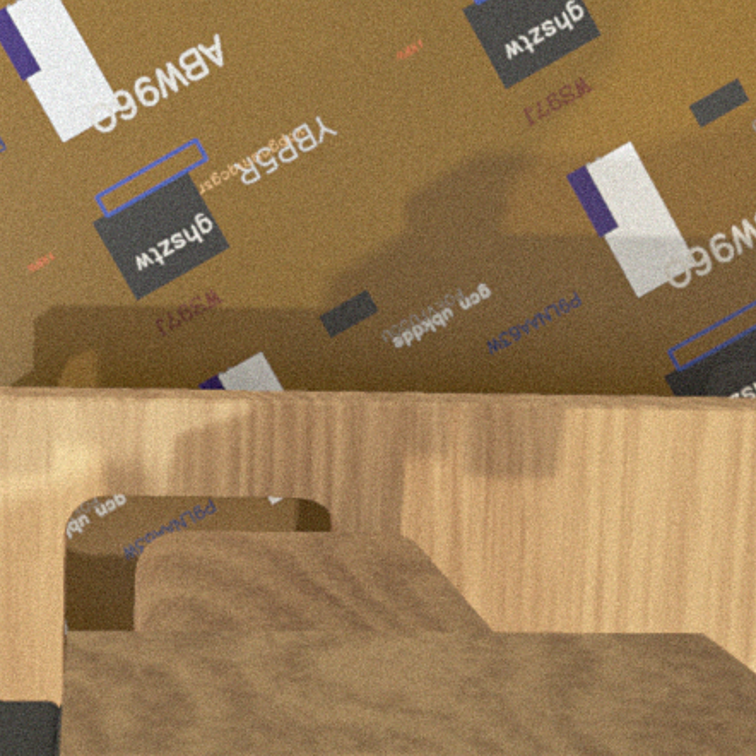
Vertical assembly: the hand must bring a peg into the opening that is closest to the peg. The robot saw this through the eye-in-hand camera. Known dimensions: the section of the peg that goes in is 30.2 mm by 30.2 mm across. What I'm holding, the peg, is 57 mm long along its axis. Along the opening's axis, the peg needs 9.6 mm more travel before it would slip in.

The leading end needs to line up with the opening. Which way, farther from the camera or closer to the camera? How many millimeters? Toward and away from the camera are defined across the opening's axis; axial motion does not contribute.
2.3 mm closer

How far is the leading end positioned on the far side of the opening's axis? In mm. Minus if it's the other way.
2.3

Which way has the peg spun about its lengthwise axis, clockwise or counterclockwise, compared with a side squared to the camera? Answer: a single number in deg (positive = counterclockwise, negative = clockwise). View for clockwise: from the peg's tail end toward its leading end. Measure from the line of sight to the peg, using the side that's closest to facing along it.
-21

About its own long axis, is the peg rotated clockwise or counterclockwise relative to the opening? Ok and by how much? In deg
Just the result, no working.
0 degrees

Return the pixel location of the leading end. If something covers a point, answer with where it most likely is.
(280, 674)

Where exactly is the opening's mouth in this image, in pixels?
(200, 631)

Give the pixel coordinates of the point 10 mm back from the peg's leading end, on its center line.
(297, 721)

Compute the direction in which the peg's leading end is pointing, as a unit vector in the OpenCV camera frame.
[-0.03, -0.06, 1.00]

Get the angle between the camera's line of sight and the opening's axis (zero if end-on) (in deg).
23

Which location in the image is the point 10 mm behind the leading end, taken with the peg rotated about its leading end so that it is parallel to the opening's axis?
(295, 721)

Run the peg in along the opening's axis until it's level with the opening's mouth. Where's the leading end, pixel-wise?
(268, 636)
